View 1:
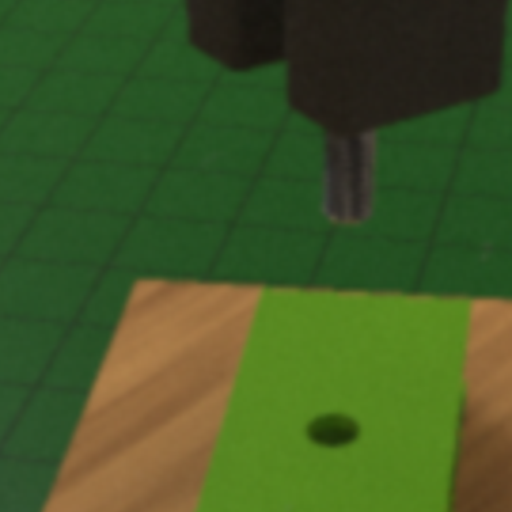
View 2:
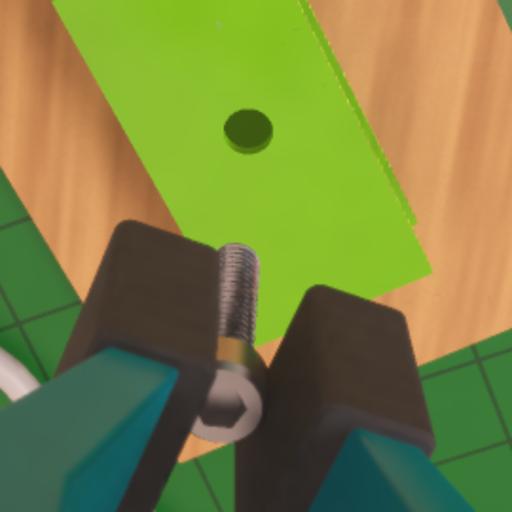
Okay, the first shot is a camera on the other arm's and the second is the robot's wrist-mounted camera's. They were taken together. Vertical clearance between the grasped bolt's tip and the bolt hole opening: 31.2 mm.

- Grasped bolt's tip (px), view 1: (347, 211)
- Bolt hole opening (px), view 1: (333, 430)
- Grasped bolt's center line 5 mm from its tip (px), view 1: (349, 172)
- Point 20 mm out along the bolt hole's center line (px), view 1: (329, 298)
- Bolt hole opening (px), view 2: (248, 131)
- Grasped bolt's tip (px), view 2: (235, 263)
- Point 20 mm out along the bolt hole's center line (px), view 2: (249, 200)
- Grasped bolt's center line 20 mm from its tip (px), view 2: (222, 376)
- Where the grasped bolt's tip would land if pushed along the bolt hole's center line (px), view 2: (236, 143)
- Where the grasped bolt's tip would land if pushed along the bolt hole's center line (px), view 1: (351, 426)
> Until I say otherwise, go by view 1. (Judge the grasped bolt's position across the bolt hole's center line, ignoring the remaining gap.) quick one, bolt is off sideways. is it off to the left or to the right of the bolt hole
to the right
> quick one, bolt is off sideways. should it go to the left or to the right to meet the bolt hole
to the left
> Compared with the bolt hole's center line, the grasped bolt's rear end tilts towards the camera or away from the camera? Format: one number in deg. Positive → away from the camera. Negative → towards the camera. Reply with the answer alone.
-2
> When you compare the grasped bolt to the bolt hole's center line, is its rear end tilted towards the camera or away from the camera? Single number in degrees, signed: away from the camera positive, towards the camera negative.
-2
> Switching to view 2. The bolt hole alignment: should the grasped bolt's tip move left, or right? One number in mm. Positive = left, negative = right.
-1.7
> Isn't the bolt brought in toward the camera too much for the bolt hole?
No
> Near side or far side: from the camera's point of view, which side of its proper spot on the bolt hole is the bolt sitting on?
Far side
